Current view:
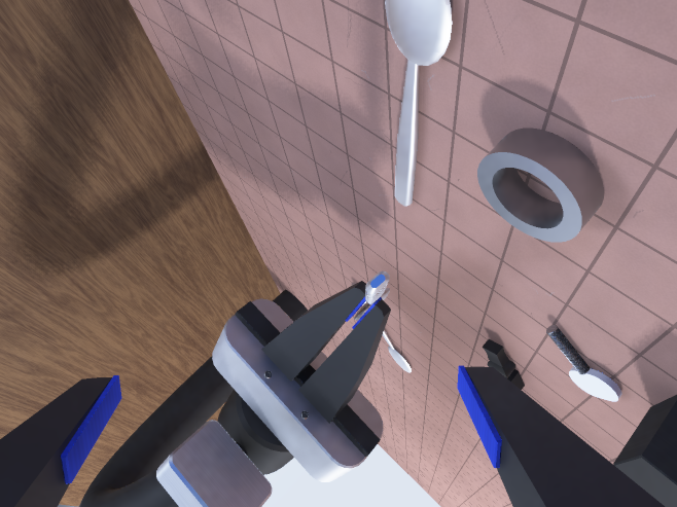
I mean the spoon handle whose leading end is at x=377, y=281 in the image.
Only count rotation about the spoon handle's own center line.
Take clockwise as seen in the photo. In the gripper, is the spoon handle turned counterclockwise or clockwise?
Clockwise

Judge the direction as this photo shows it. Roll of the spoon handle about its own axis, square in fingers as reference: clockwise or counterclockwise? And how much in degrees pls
Clockwise, 4 degrees

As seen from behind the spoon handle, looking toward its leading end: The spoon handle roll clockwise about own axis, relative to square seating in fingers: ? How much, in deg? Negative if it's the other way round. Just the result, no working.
-4
